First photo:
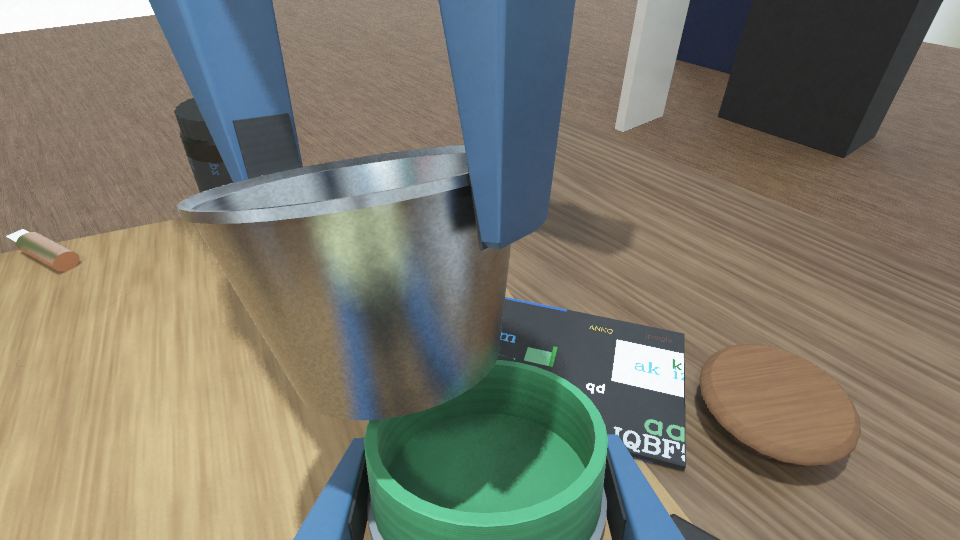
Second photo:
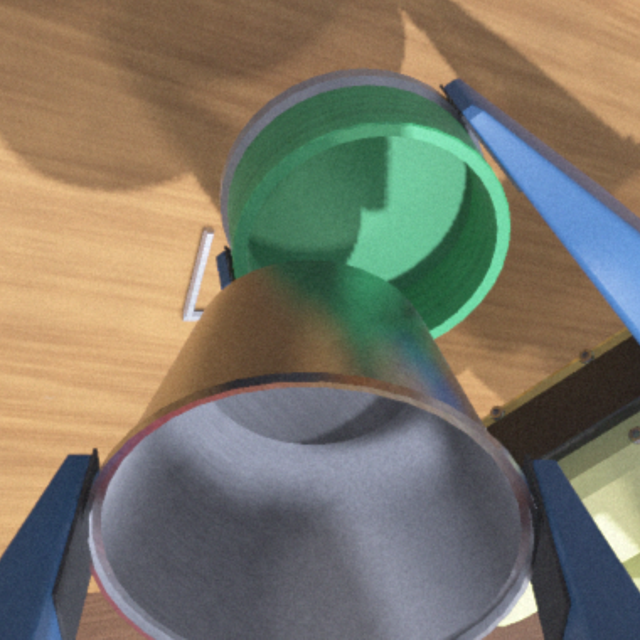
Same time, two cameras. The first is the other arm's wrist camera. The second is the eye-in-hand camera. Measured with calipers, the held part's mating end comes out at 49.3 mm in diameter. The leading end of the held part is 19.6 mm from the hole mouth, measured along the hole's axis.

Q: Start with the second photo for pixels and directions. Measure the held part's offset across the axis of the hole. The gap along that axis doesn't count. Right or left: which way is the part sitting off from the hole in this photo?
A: left
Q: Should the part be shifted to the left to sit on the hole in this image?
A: No
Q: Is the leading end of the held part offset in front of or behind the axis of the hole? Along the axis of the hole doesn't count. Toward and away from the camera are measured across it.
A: behind
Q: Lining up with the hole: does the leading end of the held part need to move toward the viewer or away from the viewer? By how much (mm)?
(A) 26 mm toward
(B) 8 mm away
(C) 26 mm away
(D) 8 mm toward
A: D
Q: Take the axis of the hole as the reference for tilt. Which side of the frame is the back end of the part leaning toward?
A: Left
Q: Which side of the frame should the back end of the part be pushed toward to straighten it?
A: Right
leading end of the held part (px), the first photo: (400,360)
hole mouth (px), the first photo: (485,424)
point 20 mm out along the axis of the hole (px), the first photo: (484,359)
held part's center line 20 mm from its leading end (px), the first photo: (384,285)
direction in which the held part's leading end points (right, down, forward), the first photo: [0.13, 0.94, 0.32]
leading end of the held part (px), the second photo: (310,358)
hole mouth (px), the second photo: (373,250)
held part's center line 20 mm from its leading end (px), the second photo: (310,429)
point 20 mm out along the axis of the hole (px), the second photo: (393,305)
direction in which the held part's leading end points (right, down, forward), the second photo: [0.03, -0.49, 0.87]
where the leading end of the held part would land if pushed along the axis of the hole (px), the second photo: (298,301)
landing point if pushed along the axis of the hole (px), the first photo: (406,424)
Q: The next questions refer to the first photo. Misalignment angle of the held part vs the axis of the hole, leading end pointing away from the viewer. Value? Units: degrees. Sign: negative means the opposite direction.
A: -5
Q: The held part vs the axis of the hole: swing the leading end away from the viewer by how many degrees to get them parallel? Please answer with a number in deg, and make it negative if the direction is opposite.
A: 5
